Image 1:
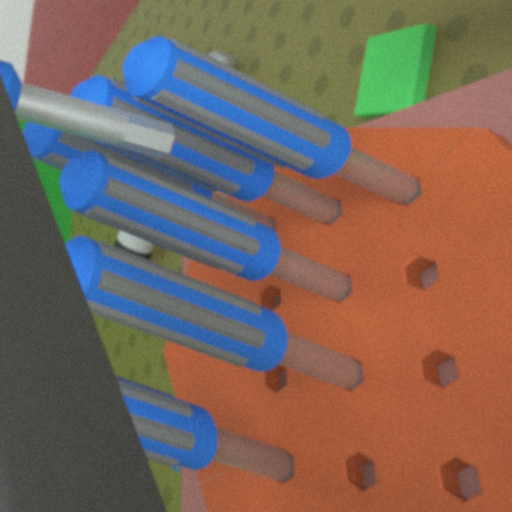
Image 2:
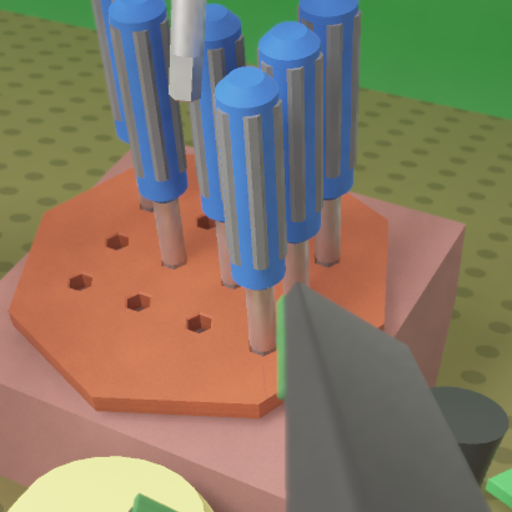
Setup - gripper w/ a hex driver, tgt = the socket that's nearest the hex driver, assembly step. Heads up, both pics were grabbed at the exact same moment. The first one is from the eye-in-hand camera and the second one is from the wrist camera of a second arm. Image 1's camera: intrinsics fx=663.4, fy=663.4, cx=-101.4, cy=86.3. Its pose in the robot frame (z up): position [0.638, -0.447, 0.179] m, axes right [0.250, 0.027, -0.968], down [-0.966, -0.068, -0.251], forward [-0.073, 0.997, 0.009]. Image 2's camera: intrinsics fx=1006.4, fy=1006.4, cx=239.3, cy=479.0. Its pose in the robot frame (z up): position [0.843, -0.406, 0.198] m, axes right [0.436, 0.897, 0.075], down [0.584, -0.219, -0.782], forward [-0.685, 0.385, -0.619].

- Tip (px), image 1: (168, 141)
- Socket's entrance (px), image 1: (419, 272)
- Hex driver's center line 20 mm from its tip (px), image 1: (74, 116)
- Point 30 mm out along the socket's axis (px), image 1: (321, 228)
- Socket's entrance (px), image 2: (199, 322)
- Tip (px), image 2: (184, 97)
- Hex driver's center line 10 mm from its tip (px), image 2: (186, 52)
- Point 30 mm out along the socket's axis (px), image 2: (188, 239)
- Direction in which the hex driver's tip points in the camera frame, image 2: [-0.08, 0.77, 0.63]
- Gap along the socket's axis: 72 mm
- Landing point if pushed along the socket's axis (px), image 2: (212, 327)
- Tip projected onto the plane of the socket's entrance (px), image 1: (416, 254)
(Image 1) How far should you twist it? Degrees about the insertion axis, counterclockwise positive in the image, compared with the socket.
-23
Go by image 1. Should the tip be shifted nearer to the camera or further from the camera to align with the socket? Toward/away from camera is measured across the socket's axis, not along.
Nearer
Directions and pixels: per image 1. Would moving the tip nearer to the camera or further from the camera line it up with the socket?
Nearer
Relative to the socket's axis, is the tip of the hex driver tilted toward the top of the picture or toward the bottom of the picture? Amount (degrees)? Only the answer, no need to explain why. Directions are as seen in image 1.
9° up
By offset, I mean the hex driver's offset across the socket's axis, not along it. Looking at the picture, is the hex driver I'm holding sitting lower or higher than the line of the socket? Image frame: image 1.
higher
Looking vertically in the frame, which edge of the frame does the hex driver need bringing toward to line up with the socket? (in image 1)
The bottom edge
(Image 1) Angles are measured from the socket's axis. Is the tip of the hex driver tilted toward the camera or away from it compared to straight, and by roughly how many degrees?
Toward the camera, 13°
